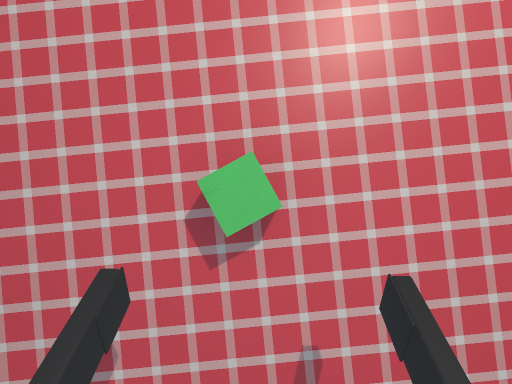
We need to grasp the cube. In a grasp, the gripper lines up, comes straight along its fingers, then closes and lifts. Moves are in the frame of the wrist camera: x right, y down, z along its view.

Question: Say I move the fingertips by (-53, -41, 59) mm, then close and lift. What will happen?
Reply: A finger hits the cube on the way in.

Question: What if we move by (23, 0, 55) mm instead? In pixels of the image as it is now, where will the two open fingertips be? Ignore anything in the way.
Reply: (200, 259) and (386, 263)
